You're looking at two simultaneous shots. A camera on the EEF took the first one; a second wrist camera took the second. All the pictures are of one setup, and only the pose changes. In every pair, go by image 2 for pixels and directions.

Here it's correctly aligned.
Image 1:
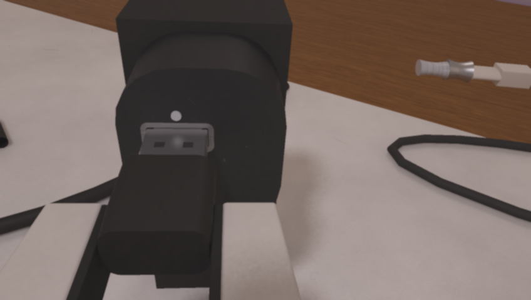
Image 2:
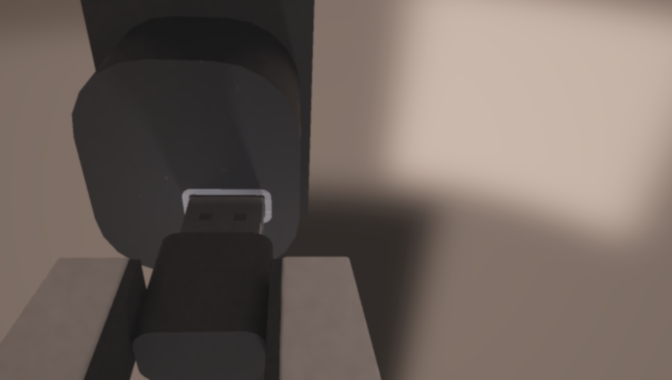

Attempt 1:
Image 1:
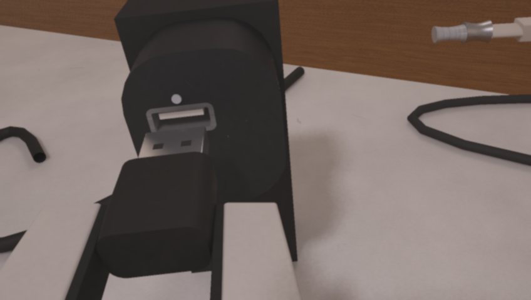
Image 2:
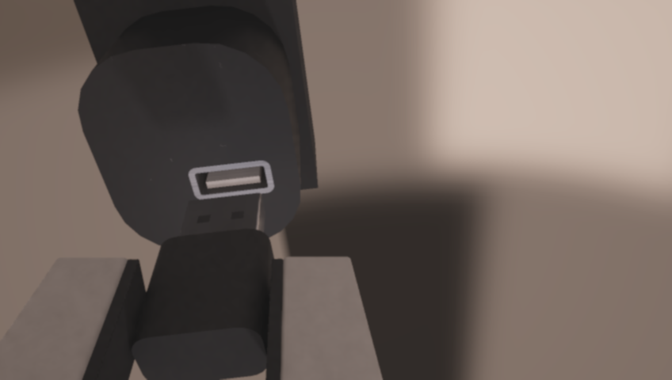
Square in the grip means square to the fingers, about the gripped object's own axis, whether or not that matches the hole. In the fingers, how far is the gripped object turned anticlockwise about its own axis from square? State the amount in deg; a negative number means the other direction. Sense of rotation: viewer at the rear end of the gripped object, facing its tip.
8
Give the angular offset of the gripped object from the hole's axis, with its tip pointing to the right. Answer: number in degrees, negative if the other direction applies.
0
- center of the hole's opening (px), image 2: (231, 180)
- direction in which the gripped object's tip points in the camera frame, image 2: [-0.06, -0.57, 0.82]

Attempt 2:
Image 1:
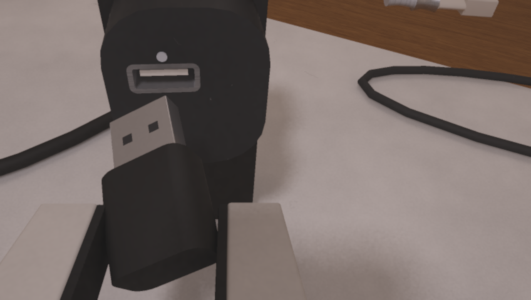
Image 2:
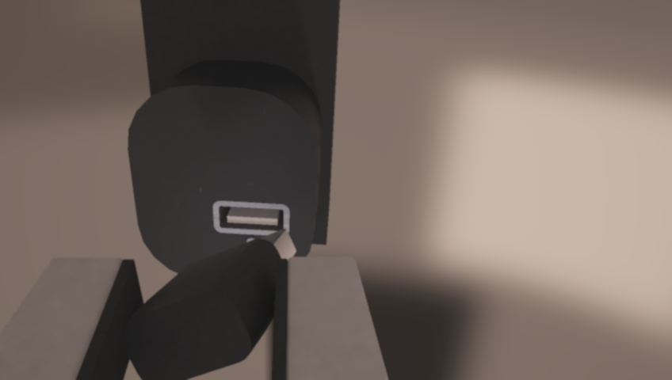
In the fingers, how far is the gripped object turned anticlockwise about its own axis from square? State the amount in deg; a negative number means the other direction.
25
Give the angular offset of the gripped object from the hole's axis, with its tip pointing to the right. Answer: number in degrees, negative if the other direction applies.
11
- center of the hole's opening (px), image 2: (251, 218)
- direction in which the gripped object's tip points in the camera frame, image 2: [0.15, -0.23, 0.96]

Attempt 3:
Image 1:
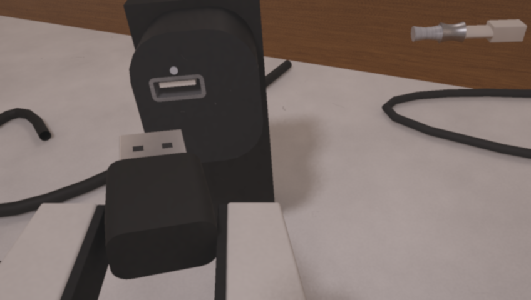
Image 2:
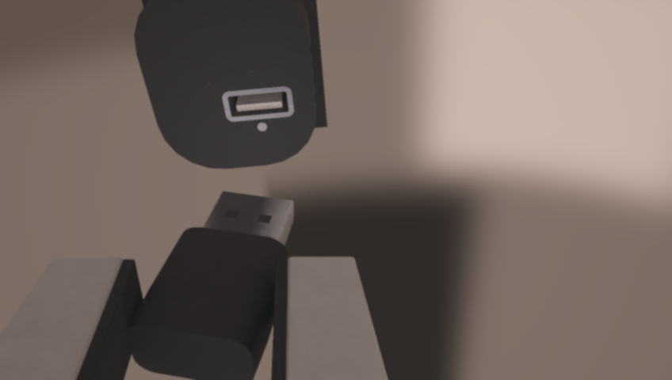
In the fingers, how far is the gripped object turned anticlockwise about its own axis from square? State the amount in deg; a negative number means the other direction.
0
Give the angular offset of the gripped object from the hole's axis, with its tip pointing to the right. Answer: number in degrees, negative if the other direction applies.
12
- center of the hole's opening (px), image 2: (258, 104)
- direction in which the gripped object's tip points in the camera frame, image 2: [0.15, -0.58, 0.80]
